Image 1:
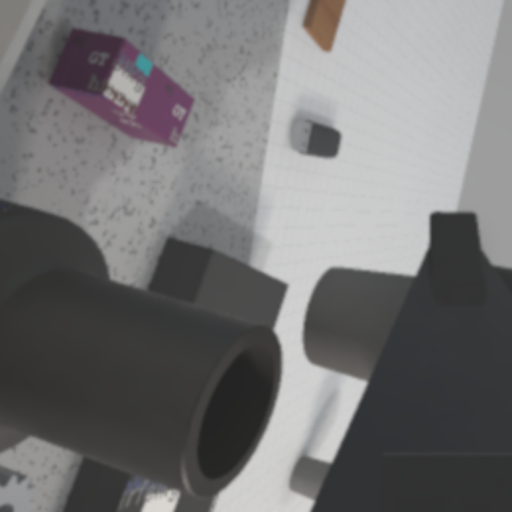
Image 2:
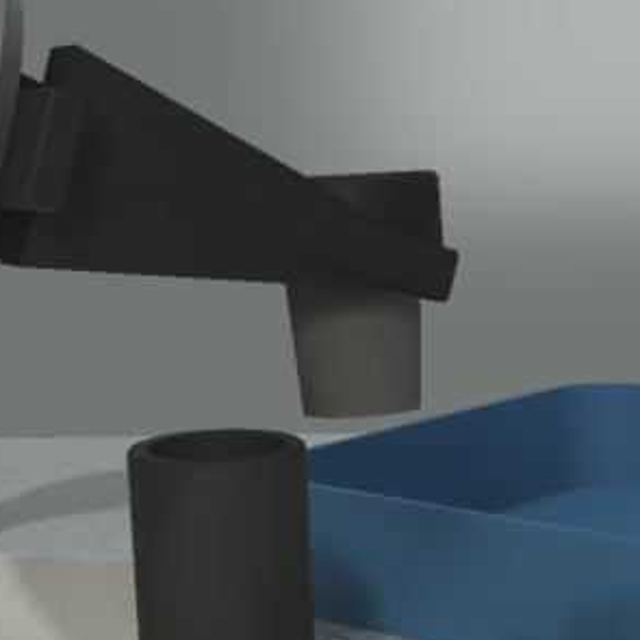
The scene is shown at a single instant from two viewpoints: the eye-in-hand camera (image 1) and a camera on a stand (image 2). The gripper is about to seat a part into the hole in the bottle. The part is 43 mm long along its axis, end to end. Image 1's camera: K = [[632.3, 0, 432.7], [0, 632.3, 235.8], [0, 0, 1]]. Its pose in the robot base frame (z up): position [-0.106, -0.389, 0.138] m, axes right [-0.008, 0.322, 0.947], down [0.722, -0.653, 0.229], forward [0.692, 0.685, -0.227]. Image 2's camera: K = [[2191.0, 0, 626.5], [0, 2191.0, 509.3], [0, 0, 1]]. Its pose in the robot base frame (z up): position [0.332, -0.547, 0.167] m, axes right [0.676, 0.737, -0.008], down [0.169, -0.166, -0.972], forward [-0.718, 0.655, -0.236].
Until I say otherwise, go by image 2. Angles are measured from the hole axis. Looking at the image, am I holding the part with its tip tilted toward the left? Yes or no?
No

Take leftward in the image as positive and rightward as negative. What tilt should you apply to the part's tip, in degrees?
2°

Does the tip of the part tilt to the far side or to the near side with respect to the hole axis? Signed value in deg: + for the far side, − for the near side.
-4

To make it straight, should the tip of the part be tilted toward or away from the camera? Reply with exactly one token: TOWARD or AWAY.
AWAY

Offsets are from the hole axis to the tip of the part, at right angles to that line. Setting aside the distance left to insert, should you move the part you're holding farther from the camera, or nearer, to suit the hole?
Nearer

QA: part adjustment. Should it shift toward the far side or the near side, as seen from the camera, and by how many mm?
Near side, 11.9 mm

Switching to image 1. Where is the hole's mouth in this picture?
x=239, y=410

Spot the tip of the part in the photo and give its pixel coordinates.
x=327, y=315

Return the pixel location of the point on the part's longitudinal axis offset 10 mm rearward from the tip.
x=369, y=324

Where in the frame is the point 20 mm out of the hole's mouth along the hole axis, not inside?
x=339, y=443

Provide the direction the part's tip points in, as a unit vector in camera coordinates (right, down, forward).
[-0.95, -0.16, 0.27]

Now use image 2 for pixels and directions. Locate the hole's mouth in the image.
x=216, y=446

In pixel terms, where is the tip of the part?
x=362, y=410

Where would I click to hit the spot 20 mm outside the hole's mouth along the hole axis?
x=211, y=336

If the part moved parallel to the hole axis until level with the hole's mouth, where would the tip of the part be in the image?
x=363, y=427

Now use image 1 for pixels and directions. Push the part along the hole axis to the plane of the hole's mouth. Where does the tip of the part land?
x=313, y=311

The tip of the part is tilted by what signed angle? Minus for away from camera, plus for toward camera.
-4°

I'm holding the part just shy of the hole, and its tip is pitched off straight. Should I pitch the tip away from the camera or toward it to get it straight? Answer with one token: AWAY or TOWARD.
TOWARD
